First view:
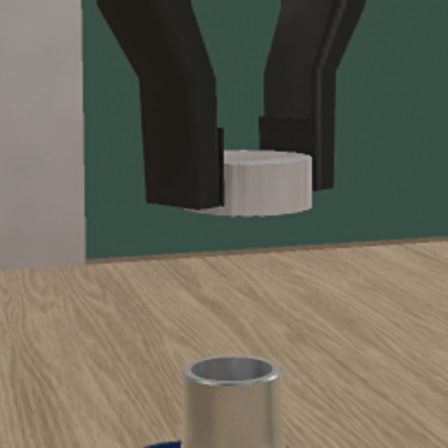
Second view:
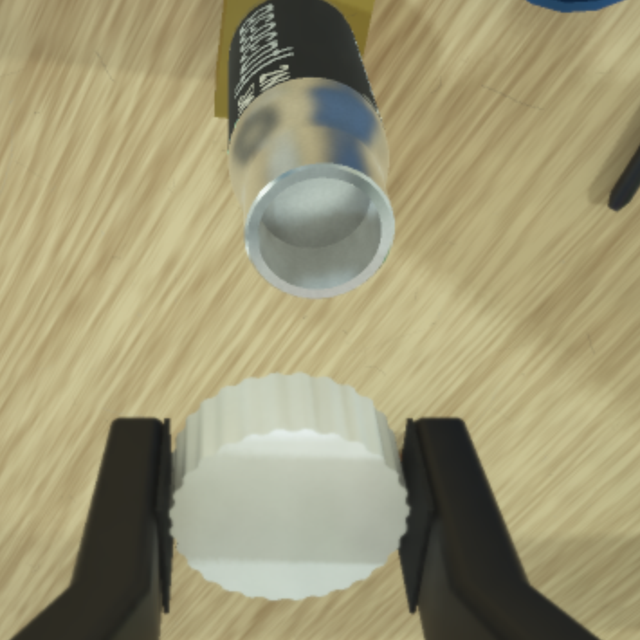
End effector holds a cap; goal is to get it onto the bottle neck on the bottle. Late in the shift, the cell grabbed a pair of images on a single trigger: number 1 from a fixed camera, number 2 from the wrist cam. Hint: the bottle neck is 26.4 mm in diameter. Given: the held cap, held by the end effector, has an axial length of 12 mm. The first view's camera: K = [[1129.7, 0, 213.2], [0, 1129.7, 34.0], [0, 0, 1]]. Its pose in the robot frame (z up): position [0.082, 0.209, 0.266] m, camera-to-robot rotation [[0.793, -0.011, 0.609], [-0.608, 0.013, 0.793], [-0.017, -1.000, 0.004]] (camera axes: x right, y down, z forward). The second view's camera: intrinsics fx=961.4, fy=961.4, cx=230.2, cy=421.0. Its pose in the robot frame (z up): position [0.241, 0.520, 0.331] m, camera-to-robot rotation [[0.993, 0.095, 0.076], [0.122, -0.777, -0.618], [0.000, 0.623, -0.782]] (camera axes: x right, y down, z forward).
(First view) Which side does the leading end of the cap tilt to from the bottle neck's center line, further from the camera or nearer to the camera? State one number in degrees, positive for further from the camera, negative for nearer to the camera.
0
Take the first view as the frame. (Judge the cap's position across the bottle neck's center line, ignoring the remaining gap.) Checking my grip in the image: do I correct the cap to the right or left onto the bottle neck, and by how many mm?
Left, 4 mm
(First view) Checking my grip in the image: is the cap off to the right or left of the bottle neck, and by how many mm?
Right, 4 mm
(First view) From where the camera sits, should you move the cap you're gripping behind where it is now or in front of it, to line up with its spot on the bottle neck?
Behind
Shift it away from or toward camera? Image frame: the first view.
Away
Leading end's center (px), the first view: (245, 205)
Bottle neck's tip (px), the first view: (231, 368)
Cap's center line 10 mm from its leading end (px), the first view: (245, 165)
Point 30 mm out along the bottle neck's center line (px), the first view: (229, 254)
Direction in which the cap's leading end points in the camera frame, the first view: [0.00, 1.00, 0.00]
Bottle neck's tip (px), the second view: (319, 235)
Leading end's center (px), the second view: (284, 462)
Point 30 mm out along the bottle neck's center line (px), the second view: (333, 329)
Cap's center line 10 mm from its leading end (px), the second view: (288, 510)
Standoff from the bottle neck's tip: 45 mm
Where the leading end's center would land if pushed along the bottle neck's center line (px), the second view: (273, 302)
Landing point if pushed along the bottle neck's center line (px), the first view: (248, 385)
